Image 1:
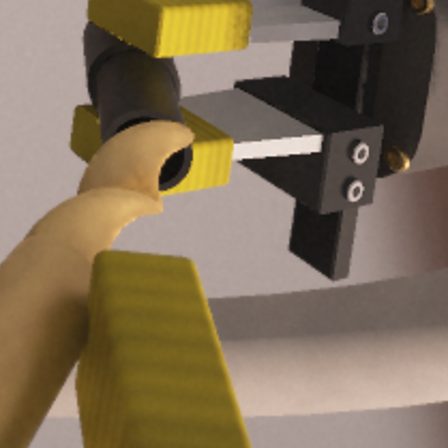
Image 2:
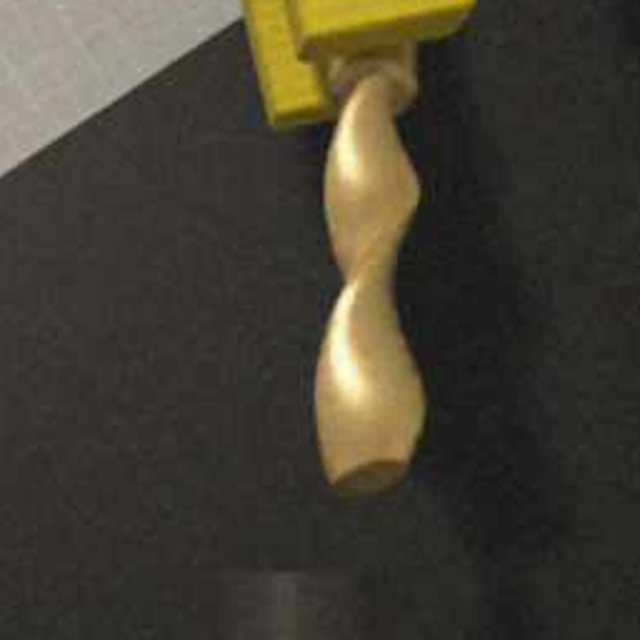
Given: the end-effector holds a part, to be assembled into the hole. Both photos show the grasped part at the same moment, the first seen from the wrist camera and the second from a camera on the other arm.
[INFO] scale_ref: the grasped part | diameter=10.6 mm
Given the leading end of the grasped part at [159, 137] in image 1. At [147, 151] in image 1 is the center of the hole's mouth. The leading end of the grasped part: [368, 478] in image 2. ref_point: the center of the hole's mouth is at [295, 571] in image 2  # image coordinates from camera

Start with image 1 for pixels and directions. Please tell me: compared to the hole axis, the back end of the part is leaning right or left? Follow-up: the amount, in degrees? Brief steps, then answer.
Leading end at [159, 137]
50 mm back along its center line: [54, 286]
If it were straight, that would be at [219, 384]
The difference has a component of 143.0 px left
At about 9.96 px/mm, that's 143.0 / 9.96 = 14.4 mm
Its back end leans asin(14.4 / 50) = 17° that way, so its leading end points right
Final answer: 17° left
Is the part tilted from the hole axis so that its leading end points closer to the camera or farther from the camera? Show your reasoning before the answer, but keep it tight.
Leading end at [159, 137]
50 mm back along its center line: [54, 286]
If it were straight, that would be at [219, 384]
The difference has a component of 88.5 px closer to the camera
At about 9.55 px/mm, that's 88.5 / 9.55 = 9.3 mm
Its back end leans asin(9.3 / 50) = 11° that way, so its leading end points farther from the camera
Final answer: Farther
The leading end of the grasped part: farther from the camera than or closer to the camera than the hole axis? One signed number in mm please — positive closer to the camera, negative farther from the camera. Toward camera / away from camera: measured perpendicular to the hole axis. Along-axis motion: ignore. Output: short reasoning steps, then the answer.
Image 1: leading end at [159, 137], hole at [147, 151]
Image 2: leading end at [368, 478], hole at [295, 571]
Let g be the gap along the axis, d the offset away from image 1's camera, and s the offset to the right in image 1
s ≈ 2.3 mm
In image 1 it looks -1.8 mm out along the axis: 0.46 g + 0.89 d - 0.01 s = -1.8
In image 2 it looks 8.5 mm out along the axis: 1.0 g - 0.01 s = 8.5
Solving: g = 8.5 mm, d = -6.4 mm
Final answer: 6.4
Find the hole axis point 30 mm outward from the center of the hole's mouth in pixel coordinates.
[171, 267]
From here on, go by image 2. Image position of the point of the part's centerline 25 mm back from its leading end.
[370, 260]
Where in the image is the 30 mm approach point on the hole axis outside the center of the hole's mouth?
[293, 255]
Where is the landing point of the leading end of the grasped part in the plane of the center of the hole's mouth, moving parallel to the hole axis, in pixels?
[370, 574]
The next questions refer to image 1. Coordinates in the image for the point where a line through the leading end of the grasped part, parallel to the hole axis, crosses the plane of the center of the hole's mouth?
[153, 111]
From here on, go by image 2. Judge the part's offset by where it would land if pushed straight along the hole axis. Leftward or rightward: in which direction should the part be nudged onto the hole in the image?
Leftward
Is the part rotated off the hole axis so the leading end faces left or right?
Left
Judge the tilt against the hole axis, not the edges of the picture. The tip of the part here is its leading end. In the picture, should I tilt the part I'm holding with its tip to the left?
No
